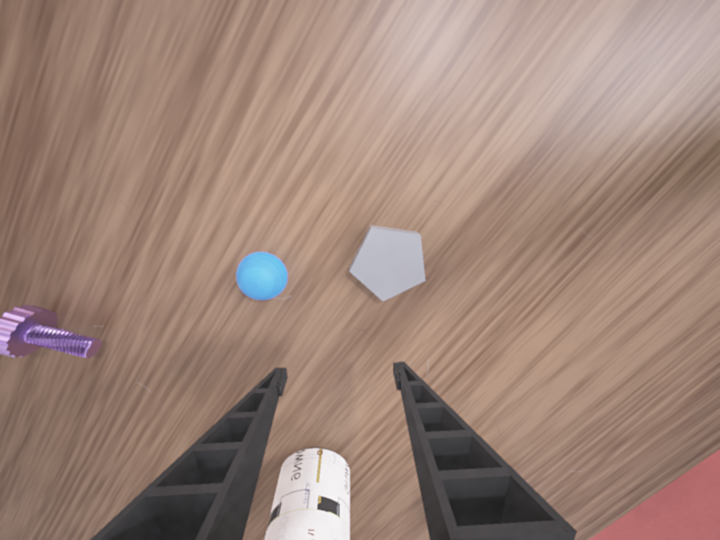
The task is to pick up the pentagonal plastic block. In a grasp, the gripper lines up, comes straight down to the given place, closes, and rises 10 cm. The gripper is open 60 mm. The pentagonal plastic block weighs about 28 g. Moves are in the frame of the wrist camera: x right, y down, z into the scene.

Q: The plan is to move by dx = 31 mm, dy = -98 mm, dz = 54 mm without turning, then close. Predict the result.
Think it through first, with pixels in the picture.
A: Open fingertips: [347, 216] and [425, 214]
Their height above the table: 6 mm
Way in: clear.
Between the pads: nothing. They close 5 mm to the side of it.
Answer: The fingers miss it, and close on air.

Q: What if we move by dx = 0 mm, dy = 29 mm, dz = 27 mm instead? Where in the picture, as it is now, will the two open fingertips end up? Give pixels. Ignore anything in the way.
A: [297, 400] and [388, 396]

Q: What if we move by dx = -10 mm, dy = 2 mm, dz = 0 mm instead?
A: [270, 375] and [376, 370]
